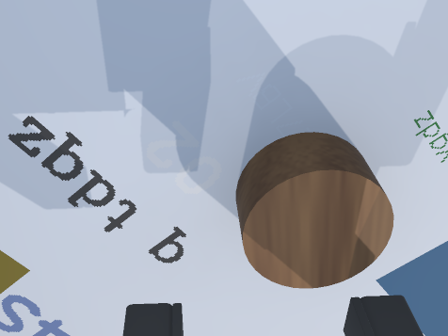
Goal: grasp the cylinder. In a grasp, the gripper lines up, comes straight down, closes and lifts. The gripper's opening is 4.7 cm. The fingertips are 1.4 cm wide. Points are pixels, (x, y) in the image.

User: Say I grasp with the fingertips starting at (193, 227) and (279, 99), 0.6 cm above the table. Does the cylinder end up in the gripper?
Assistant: No
